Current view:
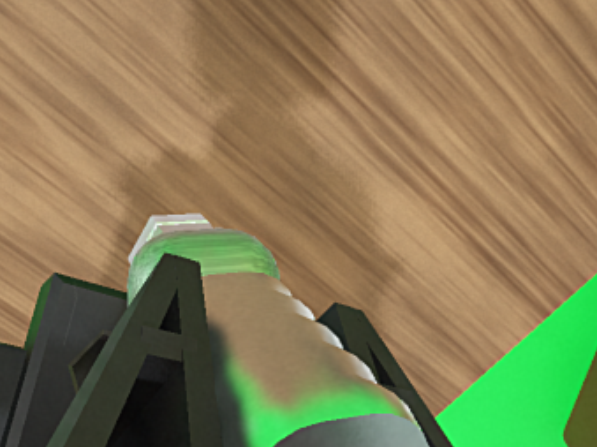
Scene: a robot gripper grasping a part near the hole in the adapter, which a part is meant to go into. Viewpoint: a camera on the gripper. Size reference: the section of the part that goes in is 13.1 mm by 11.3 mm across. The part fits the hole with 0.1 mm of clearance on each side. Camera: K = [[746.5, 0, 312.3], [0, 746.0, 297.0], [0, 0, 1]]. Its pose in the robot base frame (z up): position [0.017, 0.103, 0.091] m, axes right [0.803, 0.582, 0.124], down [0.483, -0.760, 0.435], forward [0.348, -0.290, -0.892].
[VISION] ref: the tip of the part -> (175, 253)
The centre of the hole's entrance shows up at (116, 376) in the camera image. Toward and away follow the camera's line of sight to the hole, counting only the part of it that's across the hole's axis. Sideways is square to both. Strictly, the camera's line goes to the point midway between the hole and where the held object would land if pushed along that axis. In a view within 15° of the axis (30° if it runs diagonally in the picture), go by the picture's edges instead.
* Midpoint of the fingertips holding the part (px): (240, 317)
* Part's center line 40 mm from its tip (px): (266, 381)
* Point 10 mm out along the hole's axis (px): (133, 372)
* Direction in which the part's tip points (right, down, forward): [-0.36, -0.34, 0.87]
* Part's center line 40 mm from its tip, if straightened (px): (309, 169)
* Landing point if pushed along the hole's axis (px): (141, 275)
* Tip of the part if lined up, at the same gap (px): (148, 369)
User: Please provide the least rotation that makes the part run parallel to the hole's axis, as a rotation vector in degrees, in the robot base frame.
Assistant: [-27, -7, 6]
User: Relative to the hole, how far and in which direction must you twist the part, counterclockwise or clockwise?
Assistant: Twist it 22° clockwise.
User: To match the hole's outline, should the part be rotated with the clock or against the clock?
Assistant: with
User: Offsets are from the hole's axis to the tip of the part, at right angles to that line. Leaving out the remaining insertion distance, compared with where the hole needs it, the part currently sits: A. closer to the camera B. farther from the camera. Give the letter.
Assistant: B
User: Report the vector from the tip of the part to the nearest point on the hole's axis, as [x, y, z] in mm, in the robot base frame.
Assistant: [3.8, -12.3, 9.9]
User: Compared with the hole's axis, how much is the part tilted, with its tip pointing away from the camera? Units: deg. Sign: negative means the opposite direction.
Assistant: +16
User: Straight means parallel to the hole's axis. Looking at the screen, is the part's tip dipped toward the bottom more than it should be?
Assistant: No
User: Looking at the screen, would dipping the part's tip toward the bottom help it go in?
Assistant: Yes
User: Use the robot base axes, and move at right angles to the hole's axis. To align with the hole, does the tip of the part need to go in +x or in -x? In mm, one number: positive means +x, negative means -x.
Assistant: +3.8
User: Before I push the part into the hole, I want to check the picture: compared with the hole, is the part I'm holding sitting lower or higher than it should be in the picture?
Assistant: higher
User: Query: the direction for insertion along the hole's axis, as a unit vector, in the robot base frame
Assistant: [0.00, -0.63, -0.78]
